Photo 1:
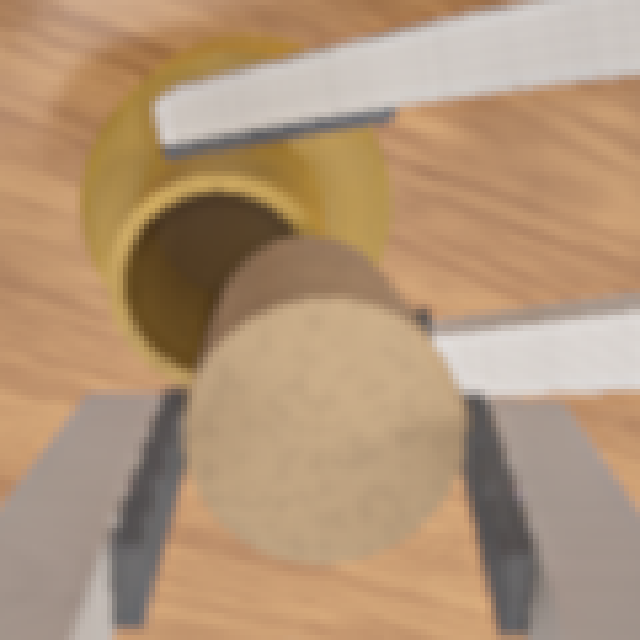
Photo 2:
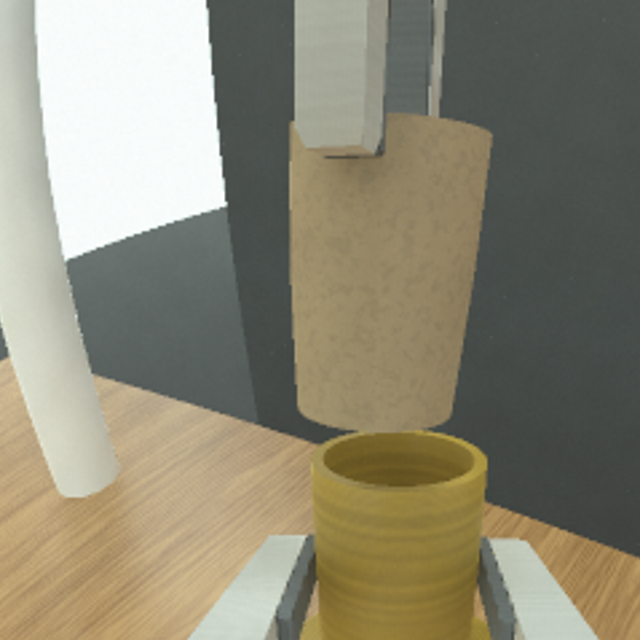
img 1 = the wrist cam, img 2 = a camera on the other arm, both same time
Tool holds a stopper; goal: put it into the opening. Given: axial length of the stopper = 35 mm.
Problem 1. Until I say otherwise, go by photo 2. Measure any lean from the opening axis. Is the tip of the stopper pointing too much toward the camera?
No
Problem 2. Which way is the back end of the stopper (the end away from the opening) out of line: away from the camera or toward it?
Toward it
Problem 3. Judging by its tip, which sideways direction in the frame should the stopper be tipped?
Right
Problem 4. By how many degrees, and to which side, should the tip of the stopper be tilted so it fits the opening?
2.7° to the right
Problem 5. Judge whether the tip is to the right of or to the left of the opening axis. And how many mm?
left, 3 mm
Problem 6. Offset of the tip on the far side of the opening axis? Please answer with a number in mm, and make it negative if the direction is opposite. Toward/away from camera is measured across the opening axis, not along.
-10
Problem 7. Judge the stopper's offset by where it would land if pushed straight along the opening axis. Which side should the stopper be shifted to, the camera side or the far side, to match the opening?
The far side, 10 mm.
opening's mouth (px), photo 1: [218, 285]
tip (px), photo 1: [308, 324]
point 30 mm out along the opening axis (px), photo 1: [200, 374]
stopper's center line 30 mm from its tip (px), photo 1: [322, 415]
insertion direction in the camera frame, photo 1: [-0.02, -0.39, 0.92]
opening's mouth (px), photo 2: [399, 456]
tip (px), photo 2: [374, 405]
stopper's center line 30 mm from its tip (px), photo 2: [388, 171]
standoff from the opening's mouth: 11 mm
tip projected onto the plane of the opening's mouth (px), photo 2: [374, 481]
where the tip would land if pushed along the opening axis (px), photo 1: [307, 296]
